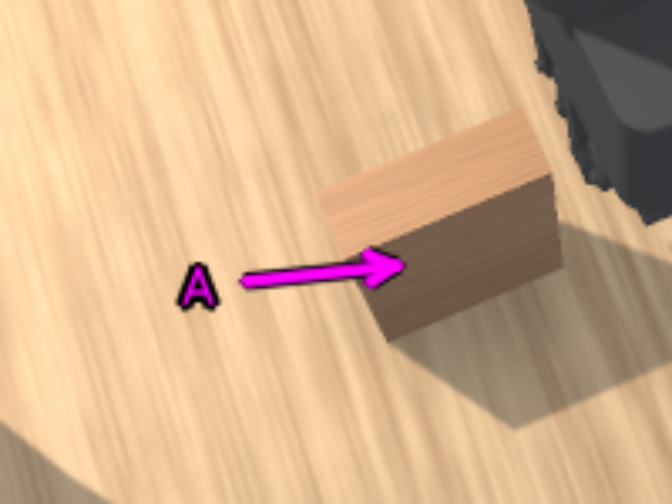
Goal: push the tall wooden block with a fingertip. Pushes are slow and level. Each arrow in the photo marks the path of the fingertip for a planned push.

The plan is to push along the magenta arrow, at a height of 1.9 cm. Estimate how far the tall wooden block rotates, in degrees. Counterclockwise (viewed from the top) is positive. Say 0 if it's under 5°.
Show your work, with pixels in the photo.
The push goes from [246, 281] to [396, 265].
In the photo, it goes mostly right.
The center of mass is at [449, 233]. Projected to the push's height, it's at [457, 258].
The push's line passes through the center of mass.
Pushing right, through the center of mass, slides it with almost no turn.
Answer: 0
